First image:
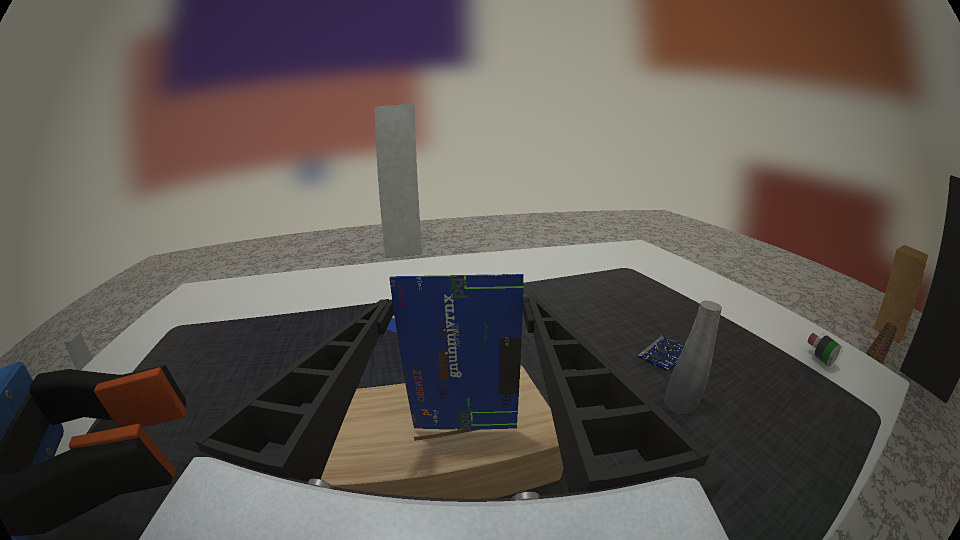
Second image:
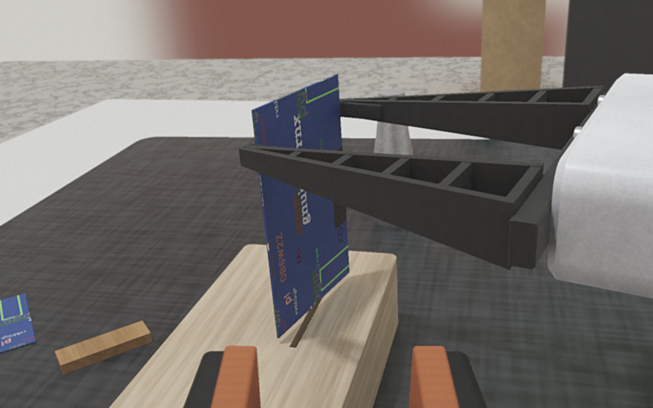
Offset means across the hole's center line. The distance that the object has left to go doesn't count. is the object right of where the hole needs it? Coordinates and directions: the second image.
yes

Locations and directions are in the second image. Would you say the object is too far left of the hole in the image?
No

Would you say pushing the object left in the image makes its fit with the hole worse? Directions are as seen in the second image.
No

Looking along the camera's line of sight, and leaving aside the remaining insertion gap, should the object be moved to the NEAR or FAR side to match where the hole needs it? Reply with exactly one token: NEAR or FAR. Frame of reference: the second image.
FAR

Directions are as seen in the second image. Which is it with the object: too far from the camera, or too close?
Too close to the camera, 1.3 mm.

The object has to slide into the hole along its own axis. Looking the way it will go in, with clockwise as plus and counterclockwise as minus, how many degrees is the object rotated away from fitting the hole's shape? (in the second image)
+15°

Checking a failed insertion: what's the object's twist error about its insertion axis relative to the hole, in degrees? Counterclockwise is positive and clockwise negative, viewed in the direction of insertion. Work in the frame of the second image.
-15°
